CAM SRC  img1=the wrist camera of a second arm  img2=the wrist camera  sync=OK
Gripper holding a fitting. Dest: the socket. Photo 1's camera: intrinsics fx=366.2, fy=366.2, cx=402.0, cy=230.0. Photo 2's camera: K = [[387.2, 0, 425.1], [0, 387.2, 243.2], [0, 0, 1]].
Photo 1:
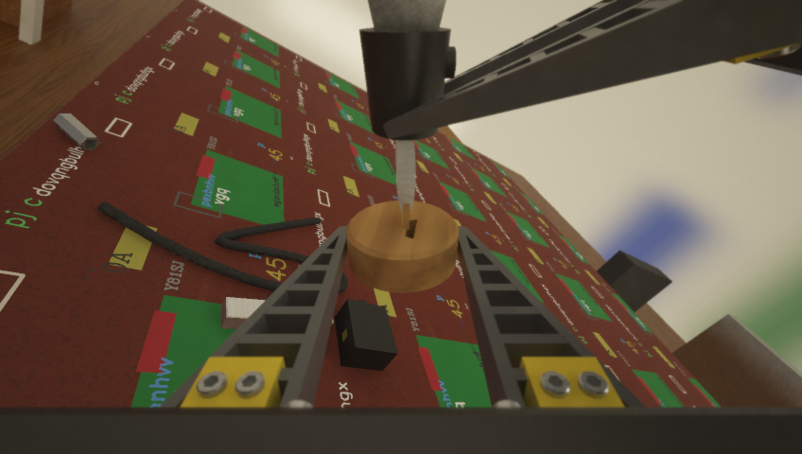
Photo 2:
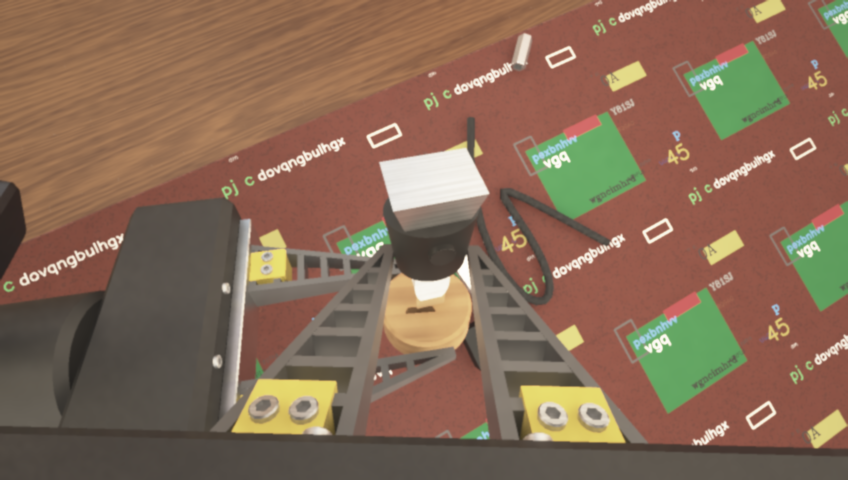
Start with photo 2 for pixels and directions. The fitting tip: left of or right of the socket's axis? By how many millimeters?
4.5 mm right
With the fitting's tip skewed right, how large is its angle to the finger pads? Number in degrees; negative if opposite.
0.0
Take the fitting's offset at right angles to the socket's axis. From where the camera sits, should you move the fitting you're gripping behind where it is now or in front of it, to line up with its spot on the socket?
In front
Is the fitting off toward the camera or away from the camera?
away from the camera
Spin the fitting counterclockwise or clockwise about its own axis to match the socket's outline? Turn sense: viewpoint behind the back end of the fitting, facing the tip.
clockwise
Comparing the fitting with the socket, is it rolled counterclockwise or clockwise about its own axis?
counterclockwise
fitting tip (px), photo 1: x=405, y=221
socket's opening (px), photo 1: x=411, y=228
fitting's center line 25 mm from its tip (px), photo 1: x=405, y=160
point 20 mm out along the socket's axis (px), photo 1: x=411, y=179
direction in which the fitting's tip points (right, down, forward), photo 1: [0.01, 0.85, 0.52]
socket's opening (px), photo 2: x=420, y=309
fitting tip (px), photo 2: x=429, y=303
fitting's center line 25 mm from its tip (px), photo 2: x=430, y=273
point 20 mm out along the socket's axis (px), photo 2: x=419, y=286
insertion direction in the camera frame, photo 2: [0.00, 0.62, 0.78]
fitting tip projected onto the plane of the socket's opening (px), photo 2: x=429, y=303
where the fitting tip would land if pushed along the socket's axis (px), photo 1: x=405, y=221
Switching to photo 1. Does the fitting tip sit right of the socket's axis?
no
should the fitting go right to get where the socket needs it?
yes
